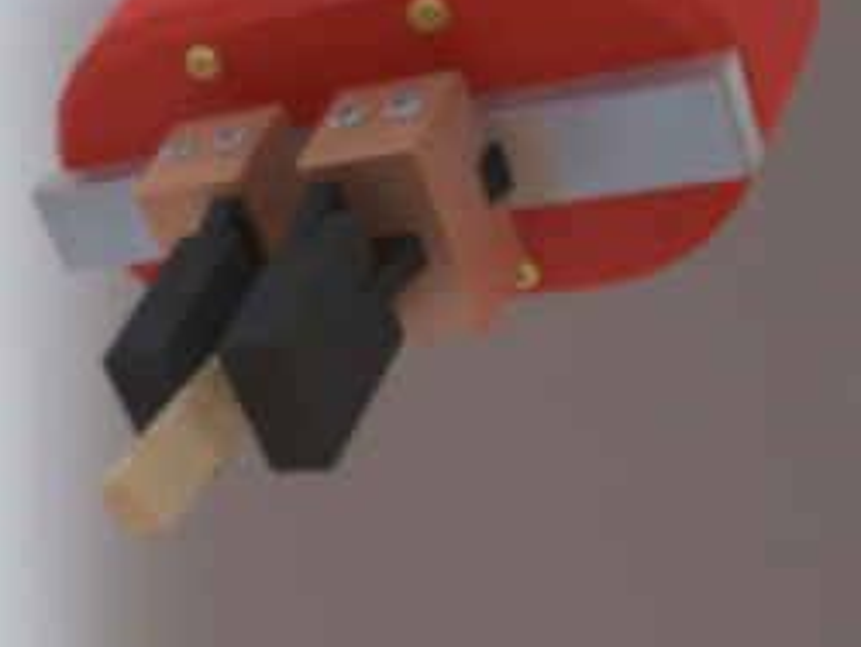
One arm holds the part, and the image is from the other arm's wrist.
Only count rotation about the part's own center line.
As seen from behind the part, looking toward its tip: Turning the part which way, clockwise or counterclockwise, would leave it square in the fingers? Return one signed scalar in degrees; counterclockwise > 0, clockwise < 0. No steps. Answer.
23.3
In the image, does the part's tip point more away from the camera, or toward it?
toward
